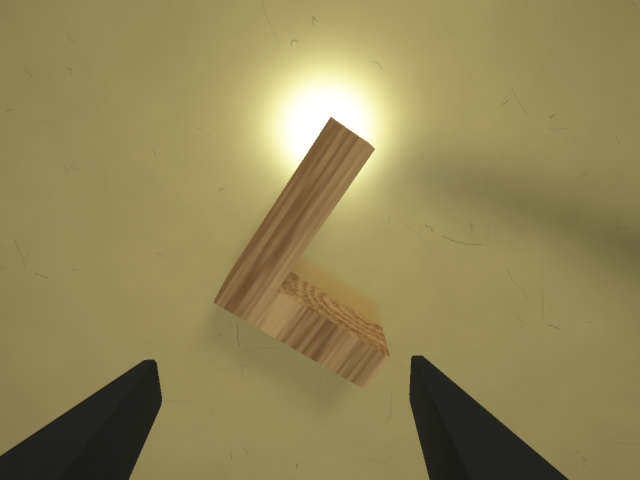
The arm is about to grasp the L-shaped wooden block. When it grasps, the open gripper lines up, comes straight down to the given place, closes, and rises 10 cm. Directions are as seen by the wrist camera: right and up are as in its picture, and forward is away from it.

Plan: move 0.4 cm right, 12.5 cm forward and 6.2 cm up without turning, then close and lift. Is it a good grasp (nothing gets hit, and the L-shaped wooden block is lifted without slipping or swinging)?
Yes

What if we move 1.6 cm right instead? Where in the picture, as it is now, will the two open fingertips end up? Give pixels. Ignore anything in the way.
(226, 380) and (477, 376)

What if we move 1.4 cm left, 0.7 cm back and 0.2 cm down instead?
(87, 398) and (356, 394)

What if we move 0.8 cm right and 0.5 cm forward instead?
(196, 373) and (435, 370)
